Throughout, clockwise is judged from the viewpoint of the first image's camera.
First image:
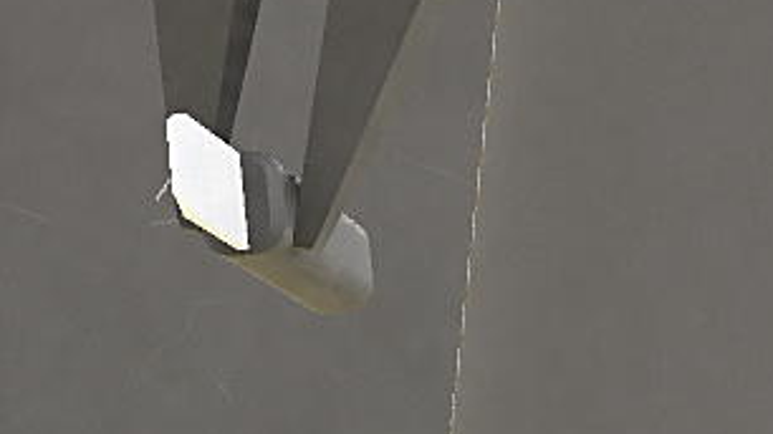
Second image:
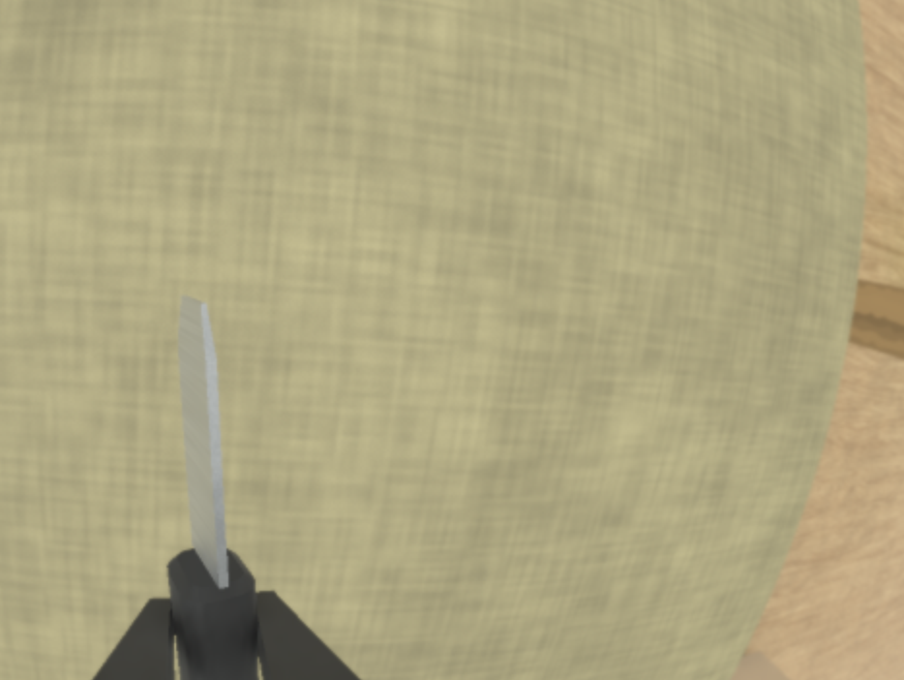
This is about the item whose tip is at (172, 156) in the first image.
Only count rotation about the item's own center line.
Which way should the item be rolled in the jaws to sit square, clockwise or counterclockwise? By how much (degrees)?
clockwise, 16 degrees
